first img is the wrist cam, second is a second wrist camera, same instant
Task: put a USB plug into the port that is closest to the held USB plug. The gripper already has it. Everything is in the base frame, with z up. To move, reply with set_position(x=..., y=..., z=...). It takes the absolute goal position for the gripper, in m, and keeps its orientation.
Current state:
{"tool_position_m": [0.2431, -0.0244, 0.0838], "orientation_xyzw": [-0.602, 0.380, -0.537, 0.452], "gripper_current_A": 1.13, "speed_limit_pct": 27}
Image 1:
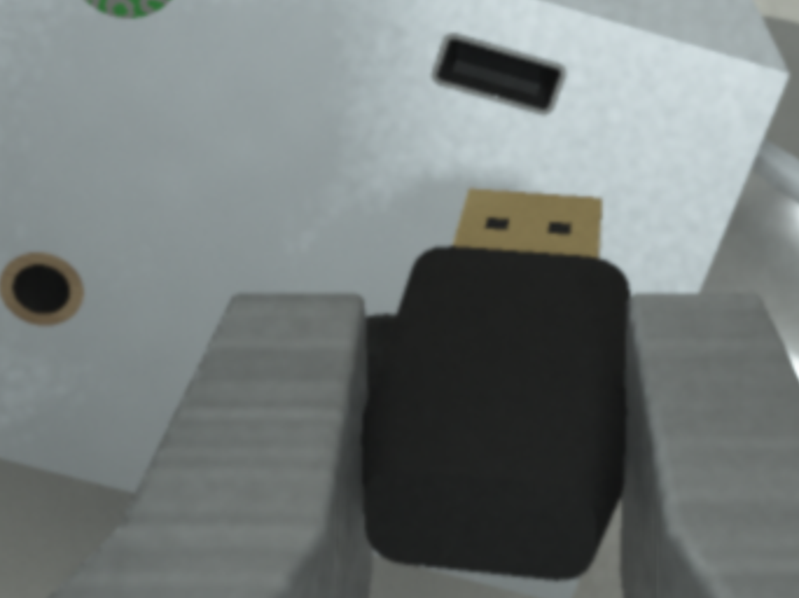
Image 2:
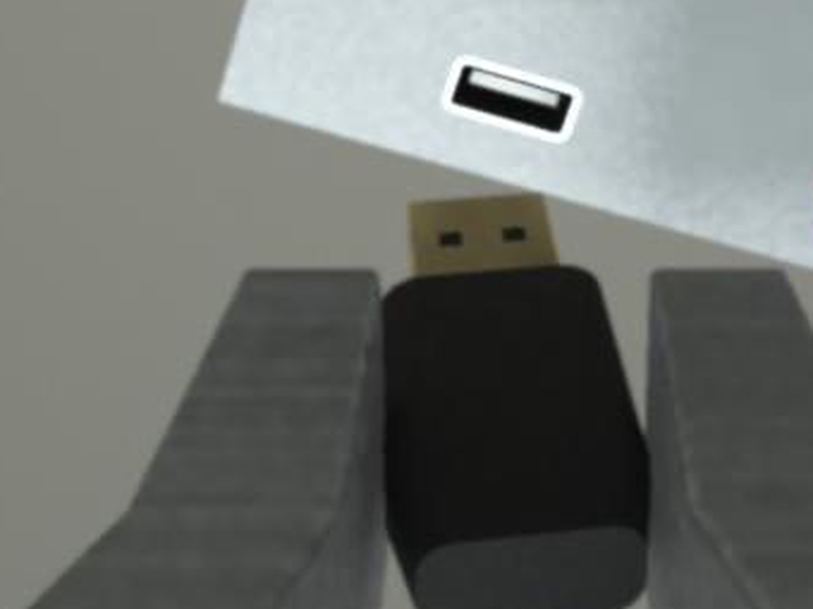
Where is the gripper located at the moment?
[0.2431, -0.0244, 0.0838]

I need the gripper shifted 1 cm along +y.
set_position(x=0.2431, y=-0.0144, z=0.0838)

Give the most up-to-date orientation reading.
[-0.602, 0.380, -0.537, 0.452]
